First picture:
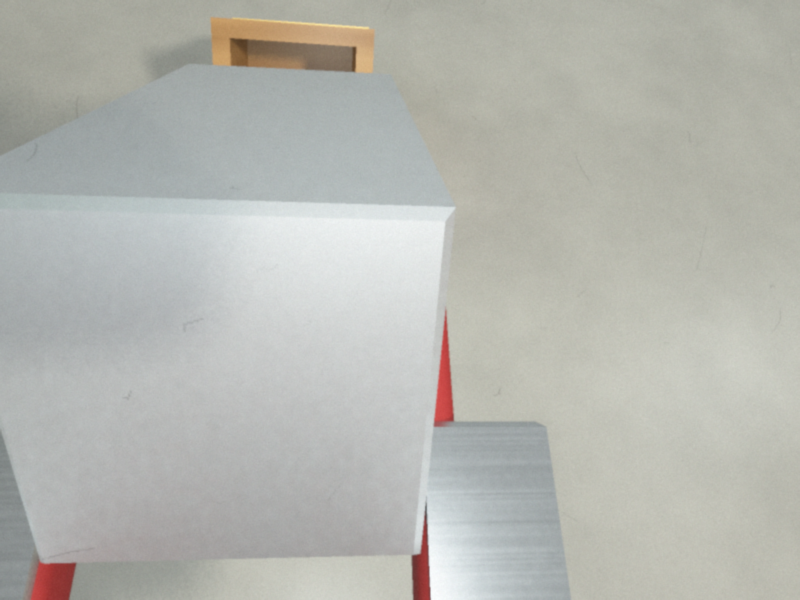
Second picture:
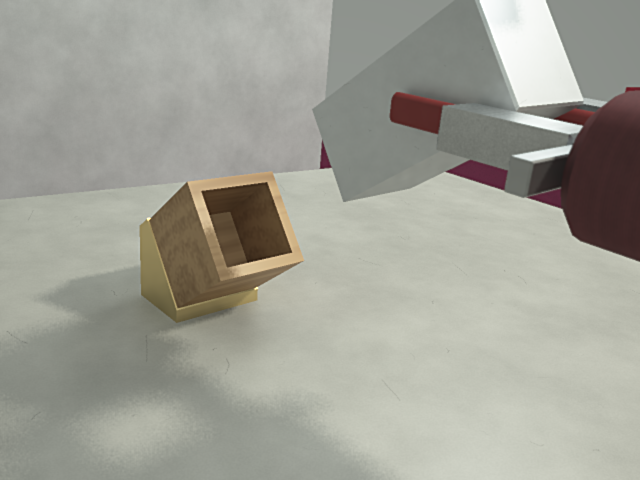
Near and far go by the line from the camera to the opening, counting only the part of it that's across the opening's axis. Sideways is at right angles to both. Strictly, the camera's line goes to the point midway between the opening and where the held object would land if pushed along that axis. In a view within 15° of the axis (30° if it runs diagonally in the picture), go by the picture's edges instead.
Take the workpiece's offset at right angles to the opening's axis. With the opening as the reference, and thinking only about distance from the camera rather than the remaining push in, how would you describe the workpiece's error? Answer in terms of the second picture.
Further from the camera than the target

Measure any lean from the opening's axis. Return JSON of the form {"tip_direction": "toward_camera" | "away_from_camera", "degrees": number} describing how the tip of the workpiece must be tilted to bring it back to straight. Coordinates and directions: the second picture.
{"tip_direction": "toward_camera", "degrees": 2}

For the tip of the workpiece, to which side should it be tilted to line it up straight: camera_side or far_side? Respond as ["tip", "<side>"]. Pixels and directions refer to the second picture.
["tip", "camera_side"]

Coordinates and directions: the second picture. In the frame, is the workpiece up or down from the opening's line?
It's down from the line in the frame.

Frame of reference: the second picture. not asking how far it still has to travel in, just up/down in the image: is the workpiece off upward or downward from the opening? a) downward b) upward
a

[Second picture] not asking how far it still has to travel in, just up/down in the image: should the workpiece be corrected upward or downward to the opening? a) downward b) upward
b

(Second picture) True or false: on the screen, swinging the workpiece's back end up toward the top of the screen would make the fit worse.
False

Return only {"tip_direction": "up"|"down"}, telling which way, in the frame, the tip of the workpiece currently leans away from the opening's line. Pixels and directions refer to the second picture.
{"tip_direction": "up"}
